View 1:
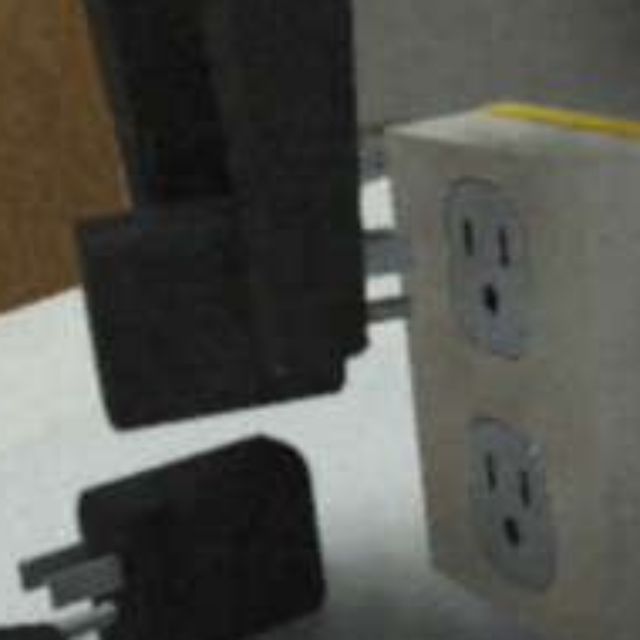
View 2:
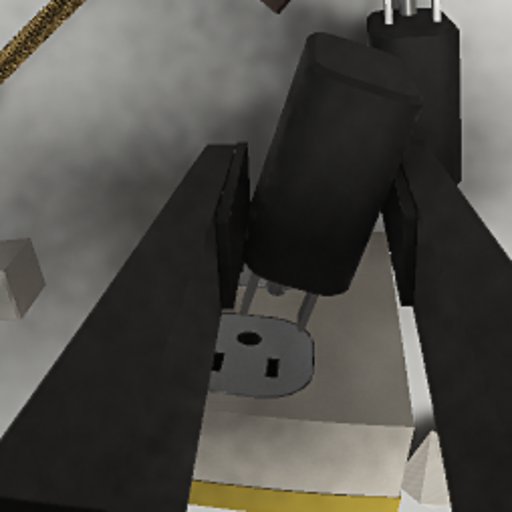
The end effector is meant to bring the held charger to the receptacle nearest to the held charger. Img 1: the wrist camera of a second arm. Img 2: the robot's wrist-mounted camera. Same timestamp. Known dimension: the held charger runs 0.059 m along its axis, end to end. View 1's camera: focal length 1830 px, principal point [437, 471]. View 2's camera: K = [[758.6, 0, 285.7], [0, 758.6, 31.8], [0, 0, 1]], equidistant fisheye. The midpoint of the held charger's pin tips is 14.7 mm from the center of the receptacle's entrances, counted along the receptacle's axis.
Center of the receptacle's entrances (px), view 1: [488, 268]
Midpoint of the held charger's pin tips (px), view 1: [405, 274]
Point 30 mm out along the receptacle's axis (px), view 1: [346, 301]
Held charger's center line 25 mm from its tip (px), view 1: [275, 296]
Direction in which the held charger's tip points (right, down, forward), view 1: [0.96, -0.19, 0.23]
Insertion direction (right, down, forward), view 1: [0.87, -0.25, 0.43]
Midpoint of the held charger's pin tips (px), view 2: [273, 304]
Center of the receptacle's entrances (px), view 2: [246, 352]
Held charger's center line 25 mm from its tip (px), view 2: [309, 209]
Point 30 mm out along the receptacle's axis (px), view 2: [255, 240]
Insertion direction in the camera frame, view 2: [-0.08, 0.98, 0.19]
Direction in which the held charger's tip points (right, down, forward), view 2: [-0.31, 0.93, 0.19]
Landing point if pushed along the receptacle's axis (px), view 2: [268, 357]
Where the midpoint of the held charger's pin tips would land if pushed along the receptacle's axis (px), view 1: [473, 259]
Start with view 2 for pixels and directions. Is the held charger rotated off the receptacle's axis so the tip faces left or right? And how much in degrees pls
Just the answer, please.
13 deg left
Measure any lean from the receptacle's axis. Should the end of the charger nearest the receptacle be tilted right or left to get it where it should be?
right
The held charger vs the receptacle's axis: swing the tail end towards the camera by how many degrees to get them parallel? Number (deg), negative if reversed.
0
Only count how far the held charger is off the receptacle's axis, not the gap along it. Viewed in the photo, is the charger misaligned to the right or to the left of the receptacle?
Right
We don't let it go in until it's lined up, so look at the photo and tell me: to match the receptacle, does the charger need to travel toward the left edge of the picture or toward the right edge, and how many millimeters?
Toward the left edge, 5.1 mm
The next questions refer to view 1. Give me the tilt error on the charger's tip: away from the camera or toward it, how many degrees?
Toward the camera, 13°
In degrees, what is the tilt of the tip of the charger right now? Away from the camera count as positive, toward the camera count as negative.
-13°
